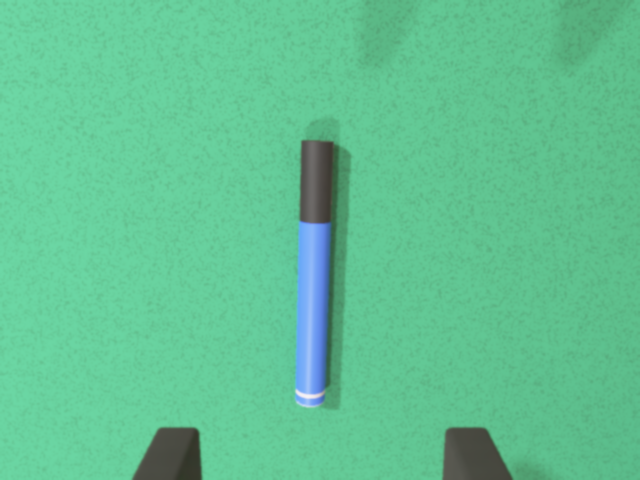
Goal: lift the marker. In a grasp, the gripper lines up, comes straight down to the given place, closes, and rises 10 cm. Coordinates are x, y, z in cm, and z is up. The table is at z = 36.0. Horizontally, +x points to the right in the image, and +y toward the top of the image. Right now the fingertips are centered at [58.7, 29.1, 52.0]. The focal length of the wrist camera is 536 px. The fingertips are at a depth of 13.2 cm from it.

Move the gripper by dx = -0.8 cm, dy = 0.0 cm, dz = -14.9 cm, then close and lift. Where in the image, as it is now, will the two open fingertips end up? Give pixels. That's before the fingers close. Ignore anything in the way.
[248, 281] and [362, 281]

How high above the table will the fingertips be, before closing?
1.1 cm

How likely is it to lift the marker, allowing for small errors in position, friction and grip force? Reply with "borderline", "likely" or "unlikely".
borderline

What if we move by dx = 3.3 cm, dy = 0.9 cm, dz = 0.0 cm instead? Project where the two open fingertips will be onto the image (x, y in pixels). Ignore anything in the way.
[335, 436] and [579, 436]

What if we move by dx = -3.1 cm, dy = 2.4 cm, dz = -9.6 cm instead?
[173, 264] and [317, 264]
